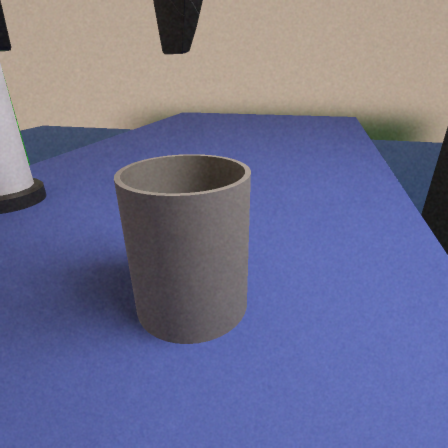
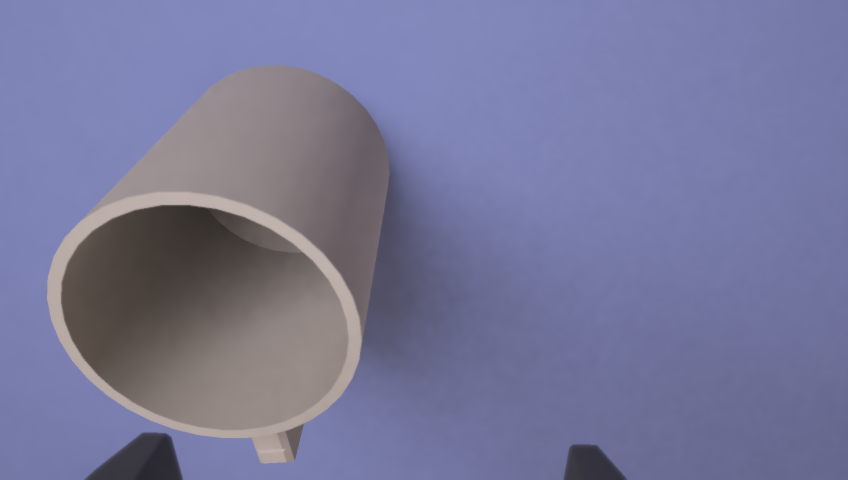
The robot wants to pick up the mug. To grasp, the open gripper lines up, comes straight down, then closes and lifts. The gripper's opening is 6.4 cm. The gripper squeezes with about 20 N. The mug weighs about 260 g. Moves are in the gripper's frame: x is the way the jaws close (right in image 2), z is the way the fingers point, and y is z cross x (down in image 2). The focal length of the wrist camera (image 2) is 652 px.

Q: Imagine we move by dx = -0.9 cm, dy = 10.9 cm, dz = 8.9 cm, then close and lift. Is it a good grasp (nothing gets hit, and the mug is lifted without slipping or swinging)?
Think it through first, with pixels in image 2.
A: Open fingertips: (293, 465) and (466, 470)
Their height above the table: 7.7 cm
Way in: clear.
Between the pads: nothing. They close 0.9 cm to the side of it.
Answer: No.
